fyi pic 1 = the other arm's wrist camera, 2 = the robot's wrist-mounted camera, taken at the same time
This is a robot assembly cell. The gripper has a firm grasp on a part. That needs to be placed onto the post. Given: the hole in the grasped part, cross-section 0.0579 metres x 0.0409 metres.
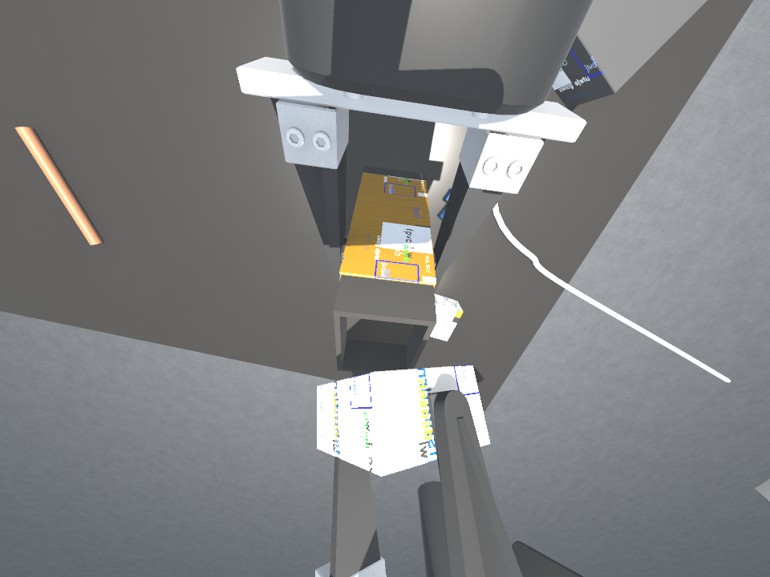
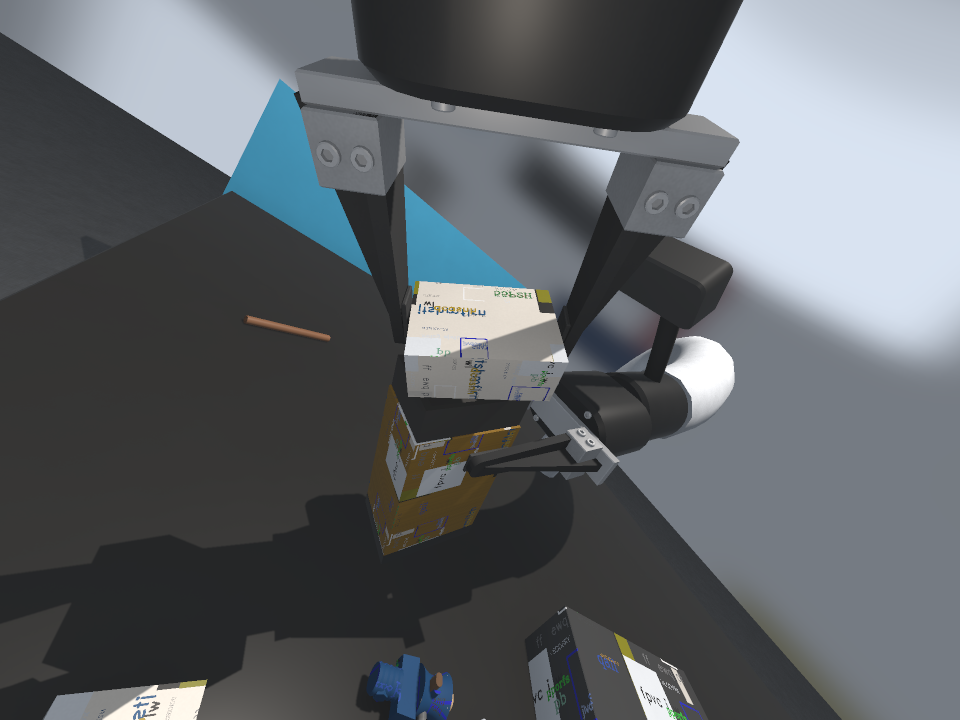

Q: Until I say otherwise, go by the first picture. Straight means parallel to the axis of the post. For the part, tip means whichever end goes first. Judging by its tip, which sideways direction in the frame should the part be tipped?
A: Right
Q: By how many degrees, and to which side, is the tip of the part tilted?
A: 10° to the left
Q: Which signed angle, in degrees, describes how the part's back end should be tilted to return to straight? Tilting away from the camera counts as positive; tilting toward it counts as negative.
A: -19°
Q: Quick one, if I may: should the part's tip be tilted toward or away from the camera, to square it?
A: Away
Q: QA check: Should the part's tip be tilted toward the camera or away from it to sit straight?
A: The tip should be tilted 19° away from the camera.
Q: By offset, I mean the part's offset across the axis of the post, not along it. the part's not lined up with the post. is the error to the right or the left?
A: to the right
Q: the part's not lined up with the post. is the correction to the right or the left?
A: to the left
